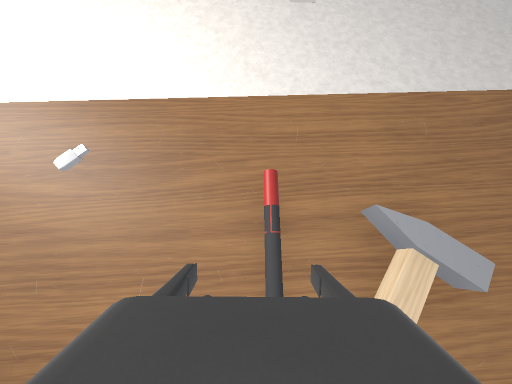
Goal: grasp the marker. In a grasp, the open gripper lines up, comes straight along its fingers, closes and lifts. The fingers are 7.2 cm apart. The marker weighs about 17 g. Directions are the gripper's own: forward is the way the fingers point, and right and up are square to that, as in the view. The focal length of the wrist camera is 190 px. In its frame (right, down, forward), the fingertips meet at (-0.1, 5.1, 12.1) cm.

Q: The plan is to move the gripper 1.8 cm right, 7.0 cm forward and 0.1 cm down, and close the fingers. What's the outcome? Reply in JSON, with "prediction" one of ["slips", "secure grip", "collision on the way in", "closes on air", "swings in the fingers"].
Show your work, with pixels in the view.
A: Open fingertips: (235, 237) and (307, 238)
Their height above the table: 0.7 cm
Way in: clear.
The fingers overlap it by 1.3 cm from their tips.
Width at the pads: 1.5 cm
Once gripped, the pads press on it head-on.
Weight: about 17 g
Center of mass: (272, 235)
The pads can hold that.
Answer: {"prediction": "secure grip"}

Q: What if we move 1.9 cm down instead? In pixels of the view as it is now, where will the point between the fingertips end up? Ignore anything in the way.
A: (253, 299)

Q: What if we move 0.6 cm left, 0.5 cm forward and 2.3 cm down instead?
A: (245, 301)

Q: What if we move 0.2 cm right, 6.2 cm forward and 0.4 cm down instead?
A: (256, 243)

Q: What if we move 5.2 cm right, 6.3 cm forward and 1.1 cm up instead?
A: (308, 229)
